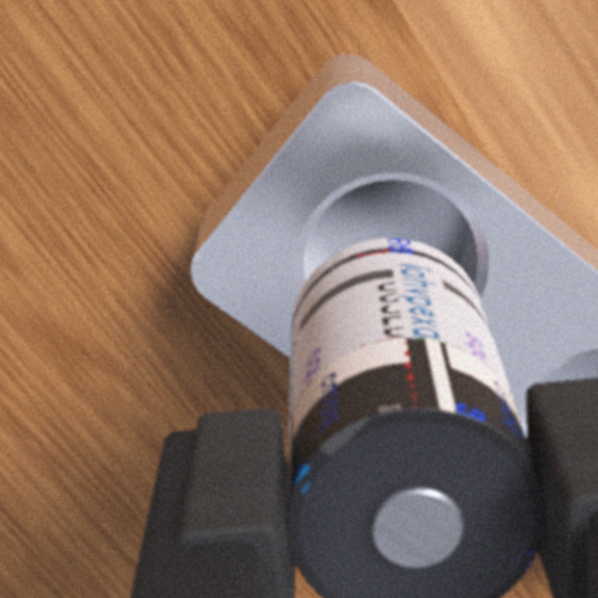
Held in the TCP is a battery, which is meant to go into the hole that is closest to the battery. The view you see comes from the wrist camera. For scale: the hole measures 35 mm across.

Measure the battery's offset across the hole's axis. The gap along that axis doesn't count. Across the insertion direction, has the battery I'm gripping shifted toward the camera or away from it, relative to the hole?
It has shifted toward the camera.

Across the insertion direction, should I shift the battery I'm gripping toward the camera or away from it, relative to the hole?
I should shift it away from the camera.

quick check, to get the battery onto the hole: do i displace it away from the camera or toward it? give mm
away from the camera, 3 mm

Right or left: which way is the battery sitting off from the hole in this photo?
left
